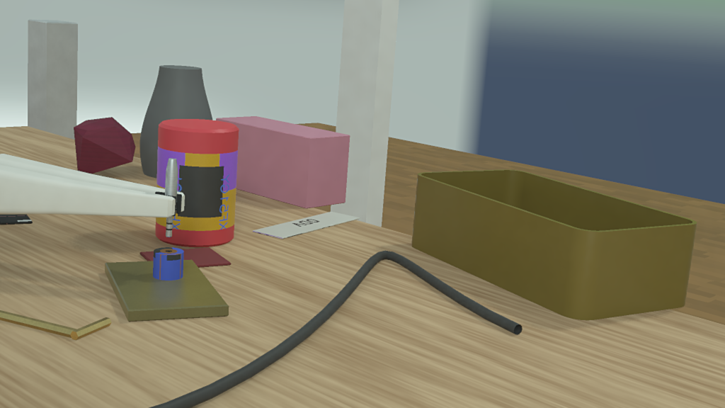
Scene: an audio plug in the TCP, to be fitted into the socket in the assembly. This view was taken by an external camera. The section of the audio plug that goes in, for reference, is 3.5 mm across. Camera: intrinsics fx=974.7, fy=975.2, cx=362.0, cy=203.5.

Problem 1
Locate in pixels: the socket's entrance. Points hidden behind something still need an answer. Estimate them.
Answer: (168, 251)
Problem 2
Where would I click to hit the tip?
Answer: (168, 237)
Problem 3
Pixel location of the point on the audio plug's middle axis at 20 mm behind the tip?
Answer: (170, 202)
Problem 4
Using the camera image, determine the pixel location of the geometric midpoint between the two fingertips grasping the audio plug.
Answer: (178, 205)
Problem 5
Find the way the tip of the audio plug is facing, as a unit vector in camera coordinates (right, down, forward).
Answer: [-0.08, 0.98, 0.16]
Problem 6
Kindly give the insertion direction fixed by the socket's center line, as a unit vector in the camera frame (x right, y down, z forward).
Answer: [-0.07, 0.98, 0.21]
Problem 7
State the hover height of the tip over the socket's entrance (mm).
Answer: 8.1
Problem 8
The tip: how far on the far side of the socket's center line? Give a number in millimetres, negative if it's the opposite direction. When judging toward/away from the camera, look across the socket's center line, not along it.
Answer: 1.3
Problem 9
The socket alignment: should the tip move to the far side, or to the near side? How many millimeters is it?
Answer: 1.3 mm to the near side
